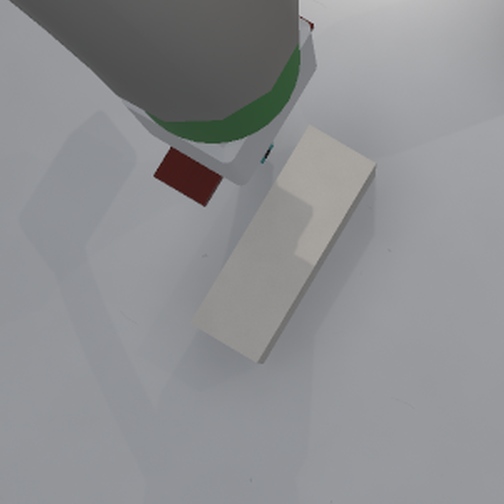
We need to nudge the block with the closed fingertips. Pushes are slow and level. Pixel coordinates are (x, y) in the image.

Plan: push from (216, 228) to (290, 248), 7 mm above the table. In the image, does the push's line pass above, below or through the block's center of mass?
Through it

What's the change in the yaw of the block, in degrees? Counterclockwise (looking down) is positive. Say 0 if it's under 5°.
0
